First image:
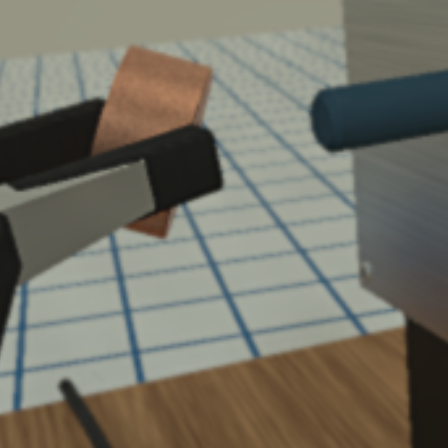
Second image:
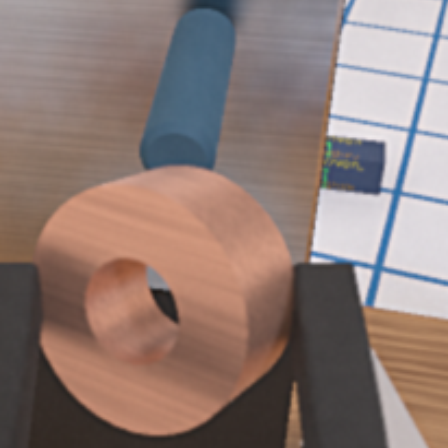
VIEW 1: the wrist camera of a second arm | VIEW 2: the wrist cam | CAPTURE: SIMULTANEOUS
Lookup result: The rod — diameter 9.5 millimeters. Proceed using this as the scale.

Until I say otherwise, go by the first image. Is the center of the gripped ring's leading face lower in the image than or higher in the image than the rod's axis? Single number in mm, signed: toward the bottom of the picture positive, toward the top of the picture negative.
1.2
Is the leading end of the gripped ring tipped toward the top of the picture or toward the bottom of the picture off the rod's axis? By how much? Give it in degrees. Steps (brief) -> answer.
Leading end at (190, 153)
10 mm back along its center line: (117, 133)
If it were straight, that would be at (116, 166)
The difference has a component of 32.6 px toward the top of the picture
At about 7.61 px/mm, that's 32.6 / 7.61 = 4.3 mm
Its rear end leans asin(4.3 / 10) = 25° that way, so its leading end points toward the bottom of the picture
Final answer: Down, 25°
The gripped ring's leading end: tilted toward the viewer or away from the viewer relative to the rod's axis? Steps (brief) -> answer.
If it were straight, the gripped ring would be seen about 73° from end-on
It's seen about 93° from end-on
Its rear end leans 93 - 73 = 20° away from the viewer, so its leading end points toward the viewer
Final answer: Toward
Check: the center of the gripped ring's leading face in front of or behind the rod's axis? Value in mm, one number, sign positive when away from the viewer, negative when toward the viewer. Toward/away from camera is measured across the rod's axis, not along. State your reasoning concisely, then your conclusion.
The first image: leading end at (190, 153), rod at (320, 122)
The second image: leading end at (189, 281), rod at (176, 159)
Let g be the gap along the axis, d the offset away from the first image's camera, and s the offset downward in the first image
s ≈ 1.2 mm
In the first image it looks 17.9 mm out along the axis: 0.91 g + 0.42 d = 17.9
In the second image it looks 4.1 mm across the axis (right is positive): -0.92 d + 0.4 s = 4.1
Solving: g = 21.5 mm, d = -3.9 mm
Final answer: -3.9
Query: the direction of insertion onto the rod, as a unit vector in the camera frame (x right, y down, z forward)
[0.90, -0.17, 0.39]
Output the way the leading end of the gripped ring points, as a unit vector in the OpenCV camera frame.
[0.96, 0.27, 0.06]
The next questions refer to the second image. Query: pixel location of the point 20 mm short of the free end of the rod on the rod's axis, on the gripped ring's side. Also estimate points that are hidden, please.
(151, 265)
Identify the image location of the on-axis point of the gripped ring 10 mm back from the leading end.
(136, 308)
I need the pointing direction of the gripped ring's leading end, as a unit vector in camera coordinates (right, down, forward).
[0.51, -0.20, 0.84]
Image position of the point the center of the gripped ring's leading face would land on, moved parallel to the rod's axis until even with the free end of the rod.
(210, 164)
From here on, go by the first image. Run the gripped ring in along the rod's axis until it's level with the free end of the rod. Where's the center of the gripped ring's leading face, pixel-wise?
(333, 128)
